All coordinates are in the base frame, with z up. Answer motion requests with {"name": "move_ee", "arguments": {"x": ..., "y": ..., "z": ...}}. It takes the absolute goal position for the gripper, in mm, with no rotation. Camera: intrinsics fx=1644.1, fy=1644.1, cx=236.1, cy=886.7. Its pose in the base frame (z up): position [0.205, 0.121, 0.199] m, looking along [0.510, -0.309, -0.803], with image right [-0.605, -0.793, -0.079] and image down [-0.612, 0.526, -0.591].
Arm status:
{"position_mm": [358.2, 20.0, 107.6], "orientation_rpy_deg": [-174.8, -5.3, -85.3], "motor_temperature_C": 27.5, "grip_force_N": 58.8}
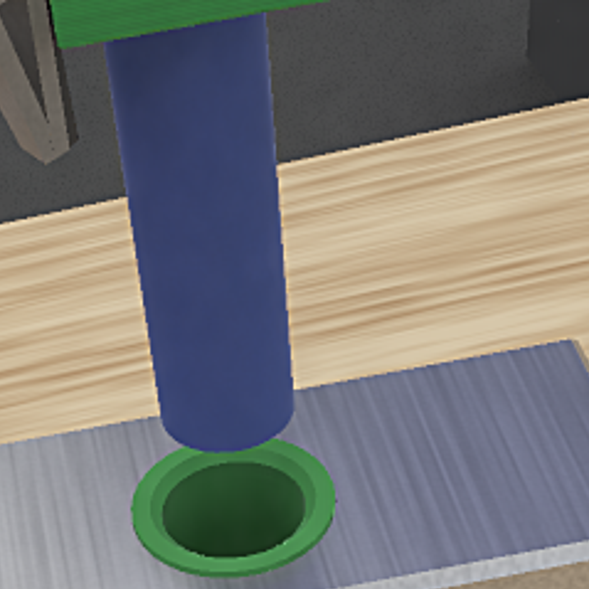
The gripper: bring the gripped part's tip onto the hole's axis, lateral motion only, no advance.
{"name": "move_ee", "arguments": {"x": 354.6, "y": 23.0, "z": 107.6}}

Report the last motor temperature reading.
27.5 C

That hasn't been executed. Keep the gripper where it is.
{"name": "move_ee", "arguments": {"x": 358.2, "y": 20.0, "z": 107.6}}
